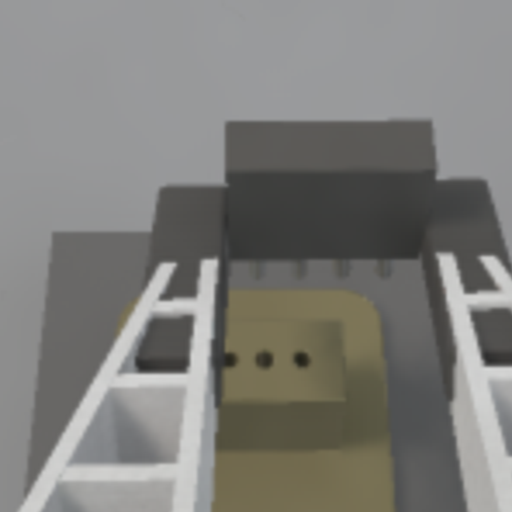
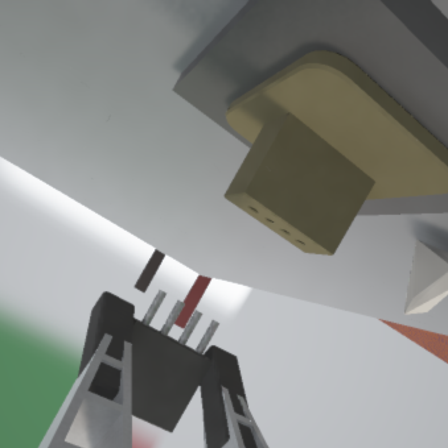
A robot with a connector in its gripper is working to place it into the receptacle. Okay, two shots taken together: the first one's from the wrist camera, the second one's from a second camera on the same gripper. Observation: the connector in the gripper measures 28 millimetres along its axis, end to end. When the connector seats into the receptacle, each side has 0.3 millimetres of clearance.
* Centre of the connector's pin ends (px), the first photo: (320, 271)
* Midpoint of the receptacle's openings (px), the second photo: (277, 226)
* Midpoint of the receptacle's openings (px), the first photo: (247, 359)
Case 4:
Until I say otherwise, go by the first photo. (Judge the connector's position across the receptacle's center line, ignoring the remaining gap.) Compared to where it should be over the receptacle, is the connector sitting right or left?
right
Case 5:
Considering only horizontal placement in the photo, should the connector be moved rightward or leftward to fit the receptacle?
It should be moved leftward.
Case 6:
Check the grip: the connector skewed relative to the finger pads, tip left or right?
Left
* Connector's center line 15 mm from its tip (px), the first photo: (325, 210)
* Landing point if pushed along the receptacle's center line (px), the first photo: (313, 360)
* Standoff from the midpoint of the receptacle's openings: 27.0 mm
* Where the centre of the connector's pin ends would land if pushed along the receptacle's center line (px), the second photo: (247, 205)
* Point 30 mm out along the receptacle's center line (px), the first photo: (243, 259)
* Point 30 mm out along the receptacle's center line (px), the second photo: (215, 334)
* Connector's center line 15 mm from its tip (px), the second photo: (159, 362)
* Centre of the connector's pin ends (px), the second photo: (190, 306)
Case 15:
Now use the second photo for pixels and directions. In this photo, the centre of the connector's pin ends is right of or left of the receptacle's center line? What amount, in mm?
8.4 mm left
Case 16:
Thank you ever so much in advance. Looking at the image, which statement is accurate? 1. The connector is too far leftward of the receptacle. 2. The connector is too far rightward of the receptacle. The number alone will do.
1
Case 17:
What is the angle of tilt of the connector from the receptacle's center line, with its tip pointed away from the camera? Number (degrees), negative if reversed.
0.0
